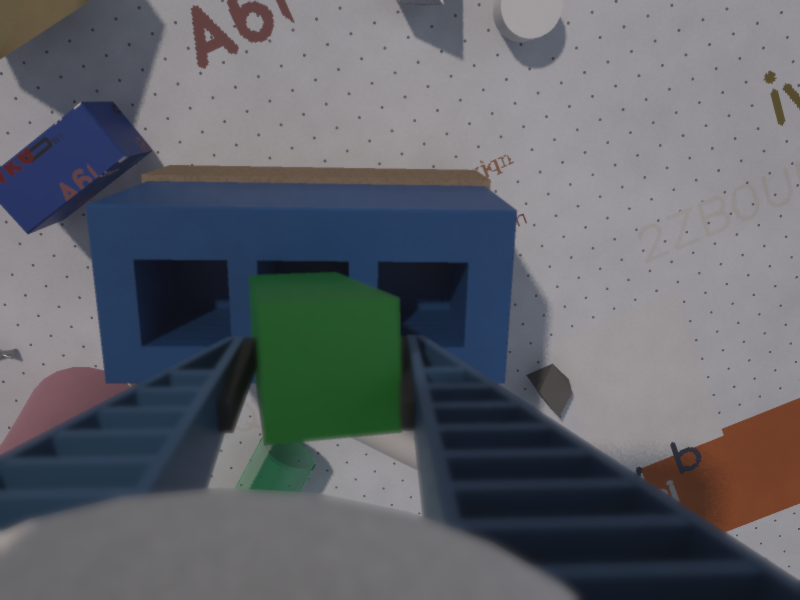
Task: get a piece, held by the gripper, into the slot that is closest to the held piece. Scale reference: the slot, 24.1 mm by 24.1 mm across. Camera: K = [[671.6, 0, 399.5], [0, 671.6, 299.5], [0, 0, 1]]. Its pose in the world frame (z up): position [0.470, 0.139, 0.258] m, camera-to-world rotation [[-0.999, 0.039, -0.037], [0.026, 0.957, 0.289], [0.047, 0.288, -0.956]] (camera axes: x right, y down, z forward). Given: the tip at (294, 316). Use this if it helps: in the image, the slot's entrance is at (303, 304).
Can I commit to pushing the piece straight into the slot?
Not yet. Swing the piece's tail end 7 degrees left and 14 degrees farther from the camera, pivoting on its tip. Move the piece 1.4 mm right. Then guide it straight in.
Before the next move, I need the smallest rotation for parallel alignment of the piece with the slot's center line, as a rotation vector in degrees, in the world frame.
[-10, 12, 0]
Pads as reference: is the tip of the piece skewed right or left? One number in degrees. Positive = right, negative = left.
-11
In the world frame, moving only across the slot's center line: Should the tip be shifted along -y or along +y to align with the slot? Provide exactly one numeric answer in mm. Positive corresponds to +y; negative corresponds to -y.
0.1
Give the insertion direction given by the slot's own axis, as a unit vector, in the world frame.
[0.00, 0.00, -1.00]
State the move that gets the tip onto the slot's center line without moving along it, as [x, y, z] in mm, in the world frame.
[-1.5, 0.1, 0.0]
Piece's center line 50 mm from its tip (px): (318, 350)
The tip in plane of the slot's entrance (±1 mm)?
No
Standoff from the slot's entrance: 10.1 mm
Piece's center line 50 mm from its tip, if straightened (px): (266, 401)
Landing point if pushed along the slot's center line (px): (298, 304)
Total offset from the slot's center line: 1.5 mm
